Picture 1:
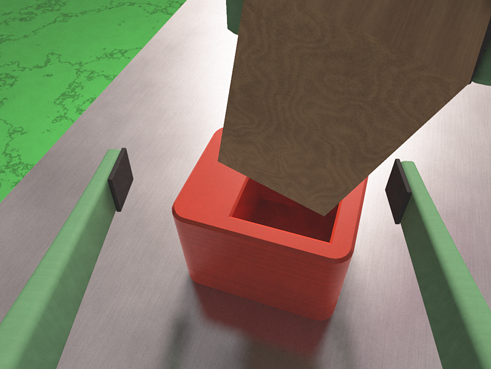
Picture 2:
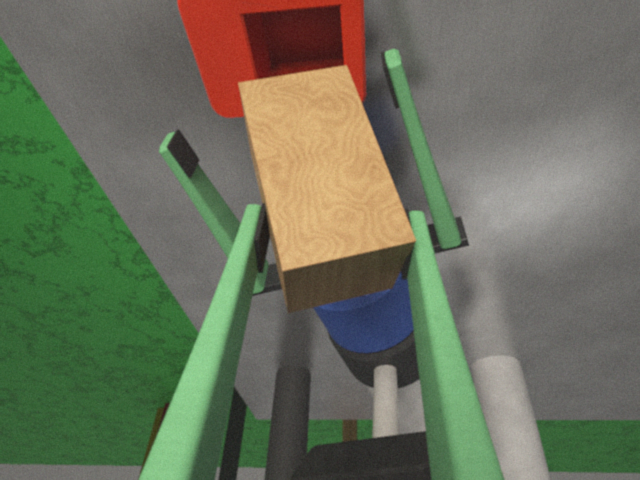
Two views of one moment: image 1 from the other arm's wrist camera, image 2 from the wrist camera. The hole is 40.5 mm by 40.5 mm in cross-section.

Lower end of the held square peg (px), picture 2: [294, 113]
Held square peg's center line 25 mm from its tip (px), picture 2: [309, 162]
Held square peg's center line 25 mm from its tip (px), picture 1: [314, 103]
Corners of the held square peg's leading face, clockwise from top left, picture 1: [267, 76], [363, 124], [324, 216], [217, 161]
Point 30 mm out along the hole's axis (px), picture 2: [292, 96]
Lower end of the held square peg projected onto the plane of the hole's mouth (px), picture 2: [300, 70]
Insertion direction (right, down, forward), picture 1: [0.03, 0.65, 0.76]
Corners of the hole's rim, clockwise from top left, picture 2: [242, 16], [340, 6], [346, 96], [262, 102]
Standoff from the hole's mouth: 33.4 mm
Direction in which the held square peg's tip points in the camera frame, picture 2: [-0.25, -0.87, 0.43]
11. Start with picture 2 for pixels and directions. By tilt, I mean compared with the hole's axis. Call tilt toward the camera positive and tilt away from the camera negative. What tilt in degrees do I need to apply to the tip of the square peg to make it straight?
-11°
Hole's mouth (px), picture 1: [292, 190]
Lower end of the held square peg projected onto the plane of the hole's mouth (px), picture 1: [289, 200]
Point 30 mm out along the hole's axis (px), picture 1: [296, 138]
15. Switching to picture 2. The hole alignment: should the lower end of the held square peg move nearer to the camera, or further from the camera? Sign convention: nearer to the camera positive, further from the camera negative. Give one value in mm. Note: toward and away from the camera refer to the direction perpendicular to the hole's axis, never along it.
5.4
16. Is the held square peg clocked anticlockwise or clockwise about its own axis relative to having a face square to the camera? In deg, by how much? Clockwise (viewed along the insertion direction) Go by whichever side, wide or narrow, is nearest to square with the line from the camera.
11° clockwise
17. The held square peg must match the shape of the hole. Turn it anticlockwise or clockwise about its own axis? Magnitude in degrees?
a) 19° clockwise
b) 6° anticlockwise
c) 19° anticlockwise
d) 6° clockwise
b
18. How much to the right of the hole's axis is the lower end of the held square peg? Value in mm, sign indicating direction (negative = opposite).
1.7
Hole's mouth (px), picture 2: [297, 58]
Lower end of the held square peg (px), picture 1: [294, 142]
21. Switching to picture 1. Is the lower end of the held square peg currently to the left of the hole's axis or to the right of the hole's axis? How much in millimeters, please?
0.9 mm left
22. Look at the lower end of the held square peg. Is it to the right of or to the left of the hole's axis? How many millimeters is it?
0.9 mm left
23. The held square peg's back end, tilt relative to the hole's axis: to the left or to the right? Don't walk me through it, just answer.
Right
